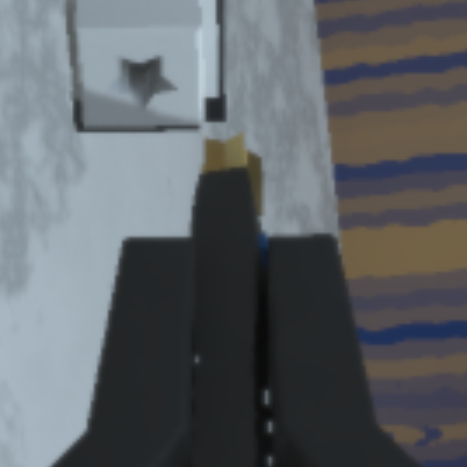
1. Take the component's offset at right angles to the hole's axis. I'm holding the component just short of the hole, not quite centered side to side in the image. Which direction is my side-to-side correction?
Leftward.
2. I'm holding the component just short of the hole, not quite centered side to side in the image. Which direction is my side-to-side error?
Rightward.
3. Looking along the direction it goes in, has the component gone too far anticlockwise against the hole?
Yes
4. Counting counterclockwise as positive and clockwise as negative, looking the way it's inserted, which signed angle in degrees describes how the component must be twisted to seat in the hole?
-10°
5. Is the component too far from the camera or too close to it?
Too far from the camera, by 9.4 mm.
